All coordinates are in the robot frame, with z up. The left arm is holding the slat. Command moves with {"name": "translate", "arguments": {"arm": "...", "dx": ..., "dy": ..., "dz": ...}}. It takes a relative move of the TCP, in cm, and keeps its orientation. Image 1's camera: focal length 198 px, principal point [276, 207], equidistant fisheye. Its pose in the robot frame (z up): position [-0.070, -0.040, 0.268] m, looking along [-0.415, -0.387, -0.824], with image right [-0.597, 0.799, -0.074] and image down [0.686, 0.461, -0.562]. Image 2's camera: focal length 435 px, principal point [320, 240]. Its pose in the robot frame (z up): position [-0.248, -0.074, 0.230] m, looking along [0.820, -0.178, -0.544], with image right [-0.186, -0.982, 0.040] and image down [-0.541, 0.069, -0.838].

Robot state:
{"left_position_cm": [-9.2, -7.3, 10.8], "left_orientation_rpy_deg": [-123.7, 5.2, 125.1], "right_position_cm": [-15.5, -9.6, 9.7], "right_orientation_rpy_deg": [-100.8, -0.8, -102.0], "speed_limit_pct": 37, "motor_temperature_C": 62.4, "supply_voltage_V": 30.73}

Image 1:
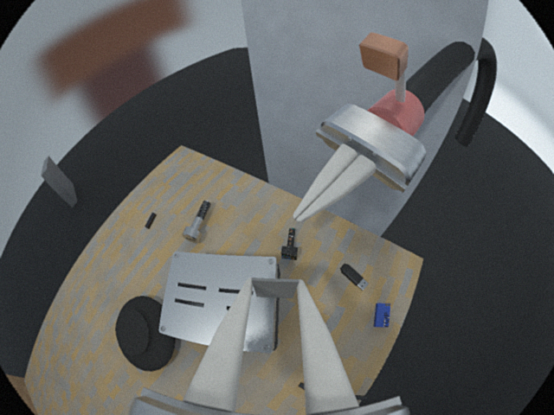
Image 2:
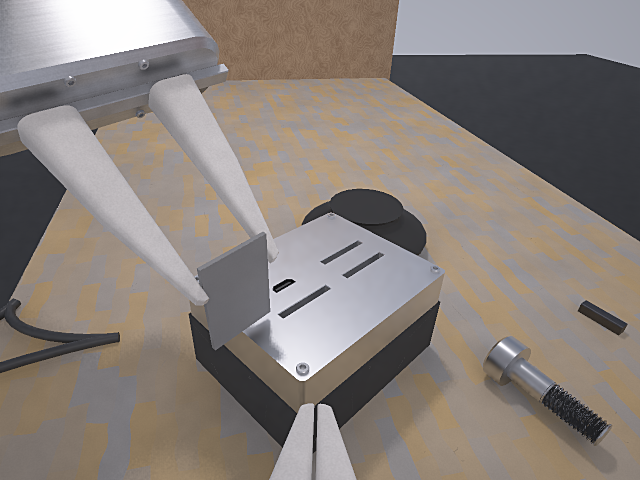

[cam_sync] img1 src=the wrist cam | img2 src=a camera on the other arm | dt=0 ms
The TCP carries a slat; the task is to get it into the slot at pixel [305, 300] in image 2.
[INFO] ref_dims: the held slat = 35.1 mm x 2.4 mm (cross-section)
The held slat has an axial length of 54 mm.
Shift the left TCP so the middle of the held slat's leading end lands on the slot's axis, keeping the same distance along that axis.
{"name": "translate", "arguments": {"arm": "left", "dx": 2.0, "dy": -3.6, "dz": 0.0}}
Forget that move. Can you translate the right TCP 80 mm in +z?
{"name": "translate", "arguments": {"arm": "right", "dx": 0.0, "dy": 0.0, "dz": 8.0}}
